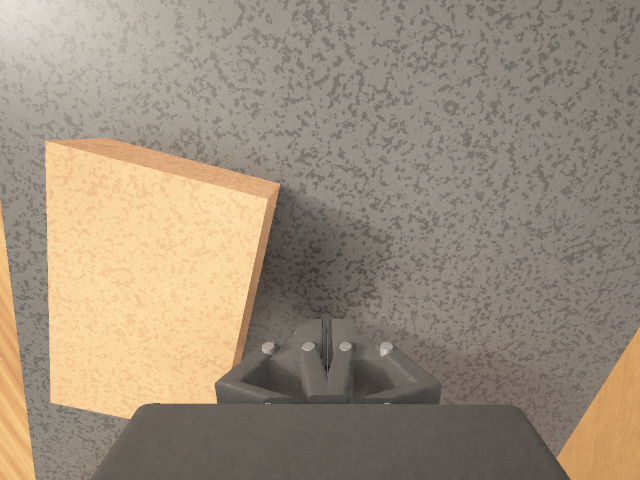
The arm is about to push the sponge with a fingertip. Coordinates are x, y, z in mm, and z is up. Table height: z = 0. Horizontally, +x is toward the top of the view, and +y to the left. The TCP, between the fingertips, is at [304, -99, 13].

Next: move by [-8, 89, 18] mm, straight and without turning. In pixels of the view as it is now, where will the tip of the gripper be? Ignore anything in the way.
[110, 379]

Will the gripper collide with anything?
Yes
